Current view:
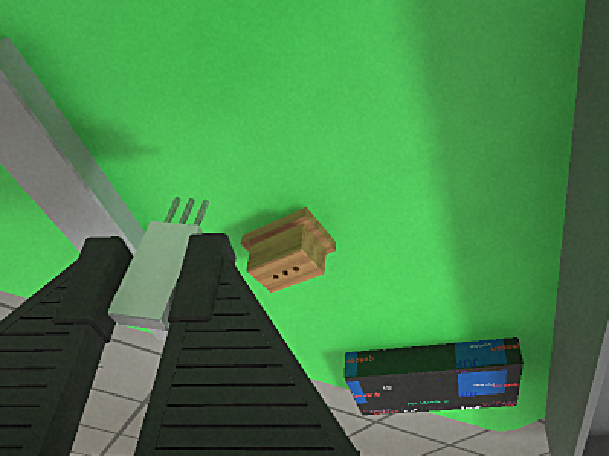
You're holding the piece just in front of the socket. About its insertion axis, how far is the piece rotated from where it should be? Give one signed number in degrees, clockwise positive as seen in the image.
+26°
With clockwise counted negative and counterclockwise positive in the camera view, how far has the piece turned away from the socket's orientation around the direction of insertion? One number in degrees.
-26°
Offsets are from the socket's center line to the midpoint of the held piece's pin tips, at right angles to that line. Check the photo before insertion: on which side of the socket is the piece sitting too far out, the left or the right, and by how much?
The left, 25.6 mm
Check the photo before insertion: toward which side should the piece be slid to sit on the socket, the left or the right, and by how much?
The right, 25.6 mm
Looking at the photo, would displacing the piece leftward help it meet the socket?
No
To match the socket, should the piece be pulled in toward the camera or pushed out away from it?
Pushed out
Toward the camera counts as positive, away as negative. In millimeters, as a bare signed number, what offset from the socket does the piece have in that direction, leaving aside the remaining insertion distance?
20.4
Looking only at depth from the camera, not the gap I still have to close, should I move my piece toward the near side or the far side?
Toward the far side.
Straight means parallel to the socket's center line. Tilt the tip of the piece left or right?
Left
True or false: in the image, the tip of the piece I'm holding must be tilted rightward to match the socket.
False
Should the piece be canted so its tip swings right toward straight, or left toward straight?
Left
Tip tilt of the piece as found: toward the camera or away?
As found, the tip is tilted 8° toward the camera.
